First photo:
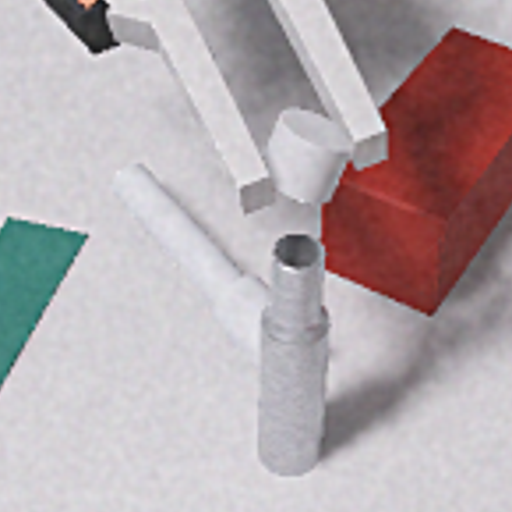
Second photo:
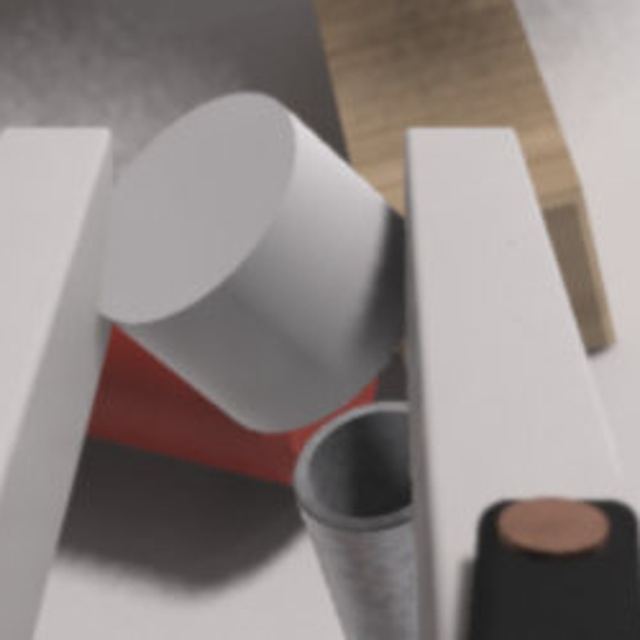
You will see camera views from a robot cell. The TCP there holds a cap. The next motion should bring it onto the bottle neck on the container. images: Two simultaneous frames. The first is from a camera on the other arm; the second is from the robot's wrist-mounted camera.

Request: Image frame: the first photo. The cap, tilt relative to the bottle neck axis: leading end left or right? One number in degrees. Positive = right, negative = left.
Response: -20
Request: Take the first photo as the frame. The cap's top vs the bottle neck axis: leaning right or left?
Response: right
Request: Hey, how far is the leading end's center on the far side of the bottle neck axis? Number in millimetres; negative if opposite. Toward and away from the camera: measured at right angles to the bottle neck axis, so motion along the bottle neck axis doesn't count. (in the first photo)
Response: 3
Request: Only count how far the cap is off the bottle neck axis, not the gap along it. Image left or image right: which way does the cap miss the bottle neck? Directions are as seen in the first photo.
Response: Image left
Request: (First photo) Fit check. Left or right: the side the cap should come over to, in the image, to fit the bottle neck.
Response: Right
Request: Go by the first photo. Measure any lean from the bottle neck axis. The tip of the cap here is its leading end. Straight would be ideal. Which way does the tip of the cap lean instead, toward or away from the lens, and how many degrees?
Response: Toward the lens, 15°
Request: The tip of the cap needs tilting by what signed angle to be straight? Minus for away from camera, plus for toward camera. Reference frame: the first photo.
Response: -15°
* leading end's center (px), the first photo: (294, 182)
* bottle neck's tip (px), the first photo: (298, 251)
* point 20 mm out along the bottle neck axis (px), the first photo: (301, 185)
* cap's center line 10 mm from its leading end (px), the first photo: (311, 144)
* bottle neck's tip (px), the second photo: (376, 462)
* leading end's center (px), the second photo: (321, 318)
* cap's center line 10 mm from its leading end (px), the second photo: (227, 237)
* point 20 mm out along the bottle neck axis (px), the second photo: (312, 259)
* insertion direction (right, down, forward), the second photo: [0.22, 0.81, 0.54]
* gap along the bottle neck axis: 18 mm
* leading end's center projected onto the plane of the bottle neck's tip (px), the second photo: (378, 500)
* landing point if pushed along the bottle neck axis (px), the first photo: (292, 241)
